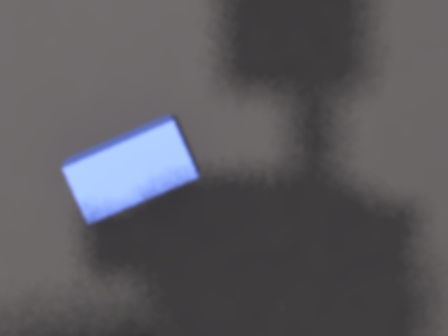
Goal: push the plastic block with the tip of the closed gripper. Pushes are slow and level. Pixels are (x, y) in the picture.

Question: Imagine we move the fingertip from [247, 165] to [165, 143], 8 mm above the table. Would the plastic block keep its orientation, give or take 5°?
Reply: No.
